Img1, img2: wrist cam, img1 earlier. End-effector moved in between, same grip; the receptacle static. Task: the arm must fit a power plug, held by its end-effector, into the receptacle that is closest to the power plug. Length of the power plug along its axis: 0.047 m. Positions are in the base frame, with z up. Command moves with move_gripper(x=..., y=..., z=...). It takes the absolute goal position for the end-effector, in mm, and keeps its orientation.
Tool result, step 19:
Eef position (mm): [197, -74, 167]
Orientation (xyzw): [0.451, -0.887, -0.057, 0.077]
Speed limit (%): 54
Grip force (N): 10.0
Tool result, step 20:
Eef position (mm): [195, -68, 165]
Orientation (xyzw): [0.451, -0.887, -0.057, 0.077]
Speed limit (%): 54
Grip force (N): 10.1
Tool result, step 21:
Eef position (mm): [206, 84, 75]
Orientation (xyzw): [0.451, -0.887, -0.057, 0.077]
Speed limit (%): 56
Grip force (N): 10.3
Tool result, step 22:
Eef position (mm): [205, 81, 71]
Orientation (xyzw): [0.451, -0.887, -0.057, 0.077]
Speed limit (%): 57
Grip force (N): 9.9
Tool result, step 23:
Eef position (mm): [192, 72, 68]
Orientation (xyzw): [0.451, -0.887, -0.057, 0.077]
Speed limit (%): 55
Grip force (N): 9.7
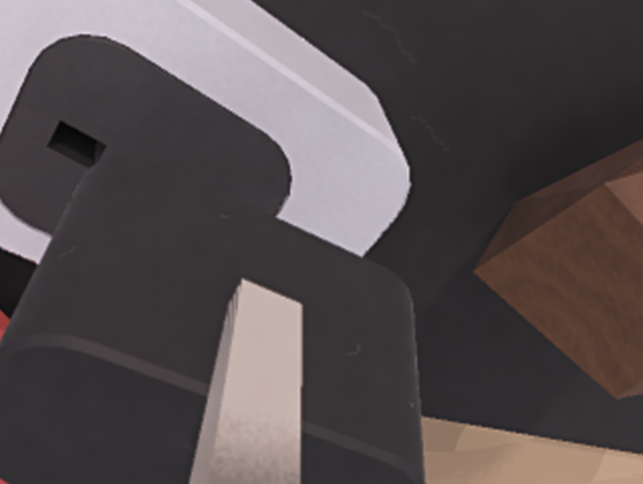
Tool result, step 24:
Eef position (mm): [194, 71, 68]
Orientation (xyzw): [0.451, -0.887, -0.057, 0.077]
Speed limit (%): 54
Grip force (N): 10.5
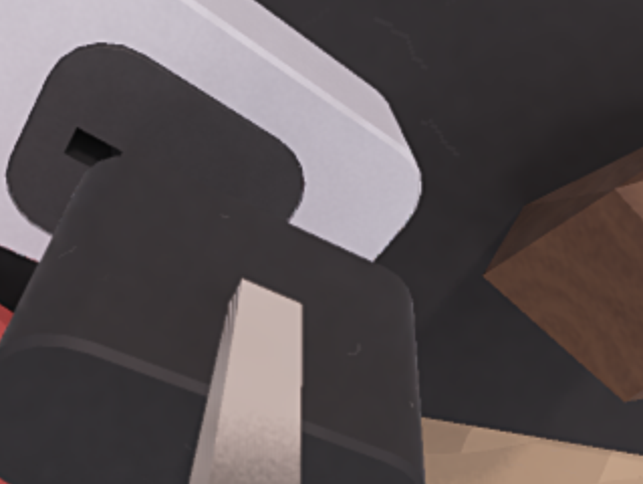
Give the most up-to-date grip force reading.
10.5 N
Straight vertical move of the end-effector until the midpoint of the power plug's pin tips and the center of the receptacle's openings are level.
move_gripper(x=194, y=71, z=55)
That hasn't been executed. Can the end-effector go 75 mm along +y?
move_gripper(x=194, y=146, z=68)
